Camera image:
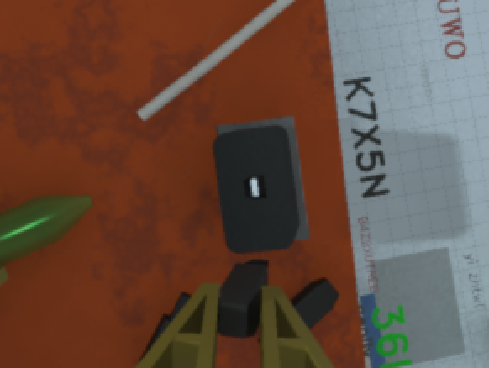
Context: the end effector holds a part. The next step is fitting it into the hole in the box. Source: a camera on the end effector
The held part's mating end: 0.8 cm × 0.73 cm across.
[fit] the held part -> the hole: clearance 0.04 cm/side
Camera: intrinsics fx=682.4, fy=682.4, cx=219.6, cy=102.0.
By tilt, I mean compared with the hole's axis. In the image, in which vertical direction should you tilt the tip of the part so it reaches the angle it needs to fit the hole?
Down
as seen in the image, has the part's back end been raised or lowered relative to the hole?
it's been lowered.
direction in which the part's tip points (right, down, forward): [0.20, -0.06, 0.98]
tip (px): (256, 272)
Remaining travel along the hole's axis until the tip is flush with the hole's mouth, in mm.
Can't tell exactly when looking along the axis: probably 31 to 58 mm. A look from the side would help.
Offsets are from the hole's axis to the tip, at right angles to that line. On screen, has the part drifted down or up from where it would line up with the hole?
Down
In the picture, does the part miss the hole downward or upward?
It misses downward in the picture.
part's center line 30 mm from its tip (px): (239, 306)
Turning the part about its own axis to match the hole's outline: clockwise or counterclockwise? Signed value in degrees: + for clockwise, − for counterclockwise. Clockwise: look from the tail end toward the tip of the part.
-10.1
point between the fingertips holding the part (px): (240, 302)
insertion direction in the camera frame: [0.18, 0.00, 0.98]
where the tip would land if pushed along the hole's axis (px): (274, 238)
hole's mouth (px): (254, 187)
